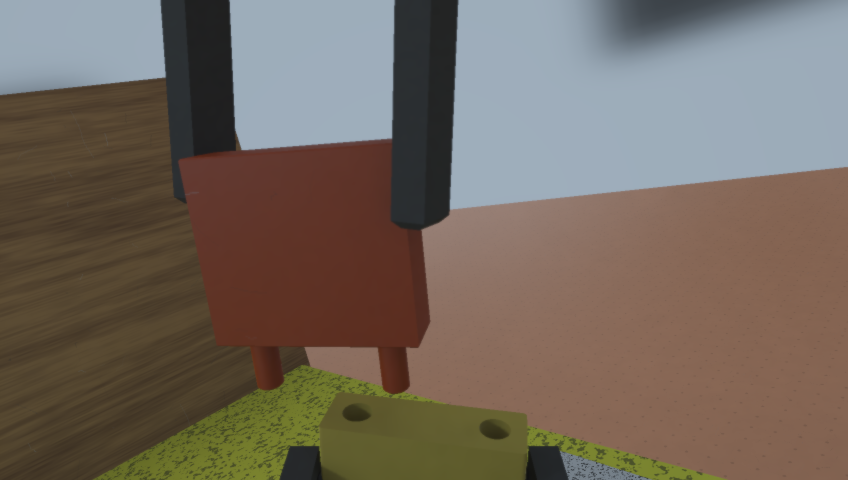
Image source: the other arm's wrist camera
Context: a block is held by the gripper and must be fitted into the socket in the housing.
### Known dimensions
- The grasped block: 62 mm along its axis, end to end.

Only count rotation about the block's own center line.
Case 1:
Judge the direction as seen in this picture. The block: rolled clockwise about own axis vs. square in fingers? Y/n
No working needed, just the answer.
no
